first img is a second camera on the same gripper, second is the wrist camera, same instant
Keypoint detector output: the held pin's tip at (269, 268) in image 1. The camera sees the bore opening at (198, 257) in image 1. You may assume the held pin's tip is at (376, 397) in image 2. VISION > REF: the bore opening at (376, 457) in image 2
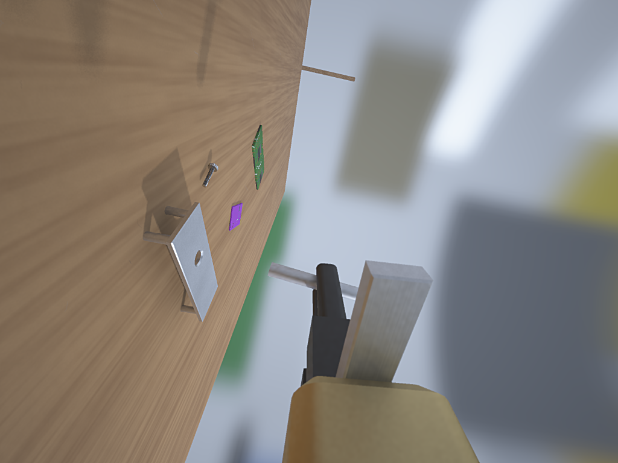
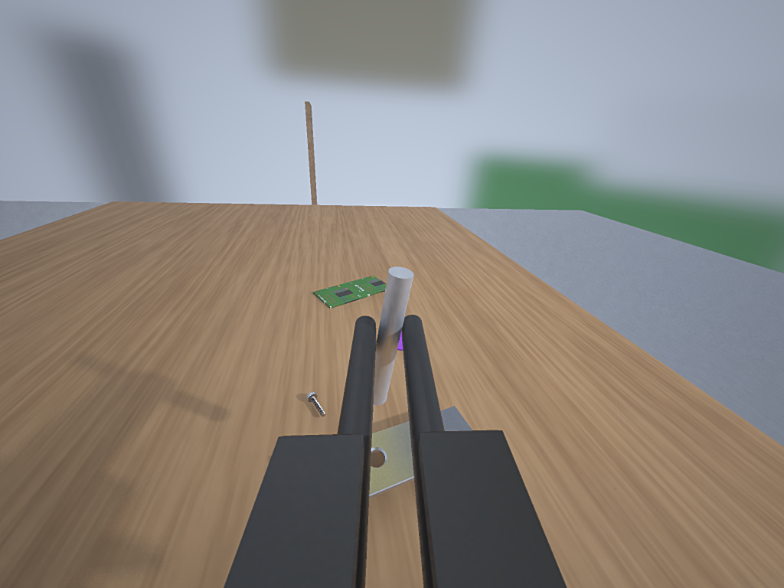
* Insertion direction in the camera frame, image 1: [-0.98, -0.19, -0.05]
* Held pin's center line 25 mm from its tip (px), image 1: (307, 279)
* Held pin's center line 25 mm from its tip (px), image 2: (384, 357)
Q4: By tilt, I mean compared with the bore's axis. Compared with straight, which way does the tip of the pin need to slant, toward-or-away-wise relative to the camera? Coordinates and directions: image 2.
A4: Toward the camera
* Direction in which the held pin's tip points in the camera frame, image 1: [-0.96, -0.29, -0.06]
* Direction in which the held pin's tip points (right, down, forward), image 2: [-0.16, 0.85, 0.50]
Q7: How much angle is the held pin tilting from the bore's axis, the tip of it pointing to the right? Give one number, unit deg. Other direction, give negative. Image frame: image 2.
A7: -6
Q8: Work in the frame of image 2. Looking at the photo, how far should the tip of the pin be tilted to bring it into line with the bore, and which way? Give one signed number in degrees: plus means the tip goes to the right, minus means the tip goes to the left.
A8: 6°
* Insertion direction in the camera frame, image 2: [-0.06, 0.88, 0.48]
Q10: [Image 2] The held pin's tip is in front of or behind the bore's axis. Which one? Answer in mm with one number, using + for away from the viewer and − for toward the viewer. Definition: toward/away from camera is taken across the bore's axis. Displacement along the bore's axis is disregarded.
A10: 0
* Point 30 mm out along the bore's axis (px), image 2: (378, 419)
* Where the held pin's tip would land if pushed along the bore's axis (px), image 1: (198, 255)
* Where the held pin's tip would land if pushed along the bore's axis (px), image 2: (373, 457)
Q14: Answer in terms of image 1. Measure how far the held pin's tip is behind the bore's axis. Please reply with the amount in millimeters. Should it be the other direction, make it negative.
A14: -1
